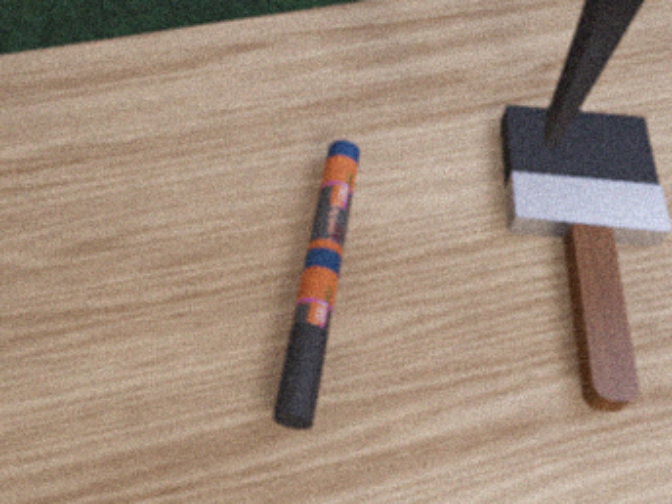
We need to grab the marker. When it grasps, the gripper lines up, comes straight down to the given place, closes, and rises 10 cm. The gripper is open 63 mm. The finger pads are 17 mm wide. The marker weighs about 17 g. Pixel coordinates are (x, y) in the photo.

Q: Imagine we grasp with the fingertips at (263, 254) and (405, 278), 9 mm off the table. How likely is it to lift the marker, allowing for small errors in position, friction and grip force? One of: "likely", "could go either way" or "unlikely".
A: could go either way
